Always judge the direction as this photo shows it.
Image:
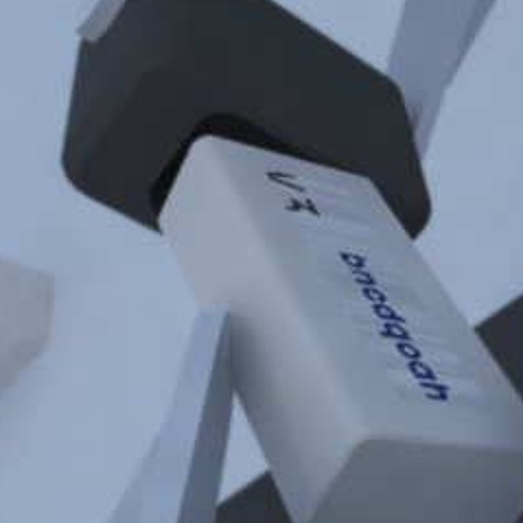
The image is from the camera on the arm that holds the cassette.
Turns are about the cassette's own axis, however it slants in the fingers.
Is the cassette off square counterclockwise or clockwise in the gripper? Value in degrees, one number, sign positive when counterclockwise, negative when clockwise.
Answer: -29
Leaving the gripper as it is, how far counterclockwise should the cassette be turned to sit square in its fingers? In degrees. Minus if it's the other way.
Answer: 29
